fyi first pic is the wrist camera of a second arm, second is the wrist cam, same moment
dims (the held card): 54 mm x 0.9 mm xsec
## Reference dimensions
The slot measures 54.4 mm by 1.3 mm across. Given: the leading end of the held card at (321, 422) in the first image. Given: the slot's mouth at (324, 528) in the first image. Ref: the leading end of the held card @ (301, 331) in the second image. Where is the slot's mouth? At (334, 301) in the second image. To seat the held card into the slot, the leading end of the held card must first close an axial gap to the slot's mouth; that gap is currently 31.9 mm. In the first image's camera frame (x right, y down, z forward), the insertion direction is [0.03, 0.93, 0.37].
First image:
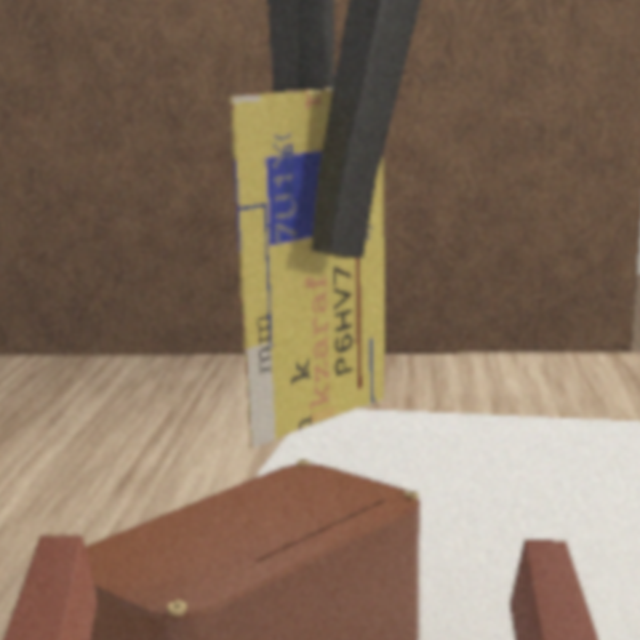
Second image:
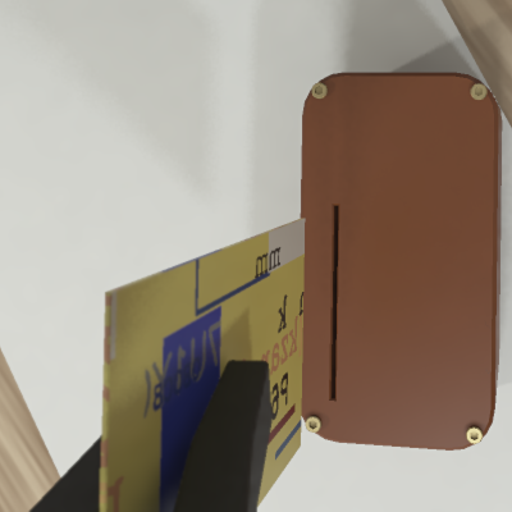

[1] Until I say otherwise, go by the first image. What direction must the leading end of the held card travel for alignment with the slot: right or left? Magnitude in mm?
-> 0.1 mm left
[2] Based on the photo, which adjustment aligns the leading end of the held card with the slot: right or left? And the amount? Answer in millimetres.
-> 0.1 mm left
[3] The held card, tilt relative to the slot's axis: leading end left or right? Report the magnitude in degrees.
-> 0°
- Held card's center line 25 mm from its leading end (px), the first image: (318, 333)
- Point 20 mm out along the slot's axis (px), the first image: (322, 462)
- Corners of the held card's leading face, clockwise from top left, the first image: (253, 446), (379, 399), (381, 400), (256, 447)
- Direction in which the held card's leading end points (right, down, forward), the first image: [0.03, 0.93, 0.36]
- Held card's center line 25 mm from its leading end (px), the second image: (266, 362)
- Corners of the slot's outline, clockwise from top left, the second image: (333, 208), (338, 209), (334, 395), (330, 395)
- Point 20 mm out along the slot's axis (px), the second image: (315, 319)
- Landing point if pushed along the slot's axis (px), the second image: (334, 301)
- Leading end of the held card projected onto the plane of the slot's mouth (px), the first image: (324, 528)
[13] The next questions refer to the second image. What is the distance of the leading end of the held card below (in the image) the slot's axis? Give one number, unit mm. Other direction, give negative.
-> 0.0
